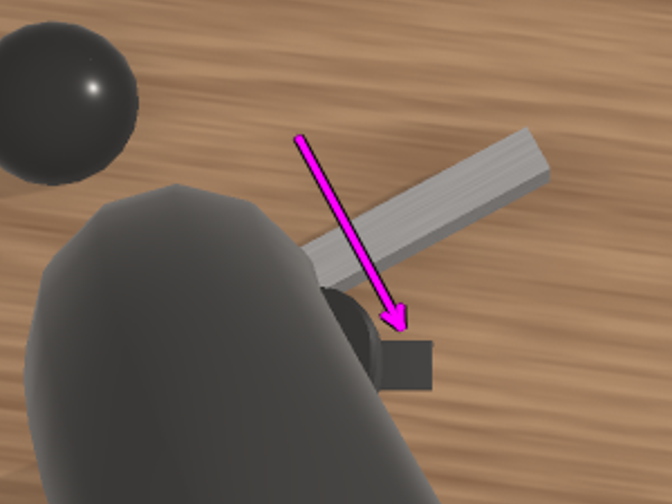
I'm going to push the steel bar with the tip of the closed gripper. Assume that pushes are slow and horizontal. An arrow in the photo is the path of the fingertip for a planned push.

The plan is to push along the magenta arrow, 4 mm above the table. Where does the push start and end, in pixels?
From (299, 138) to (401, 326)

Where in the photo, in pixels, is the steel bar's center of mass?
(407, 224)

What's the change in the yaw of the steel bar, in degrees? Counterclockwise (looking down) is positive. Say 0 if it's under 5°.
47
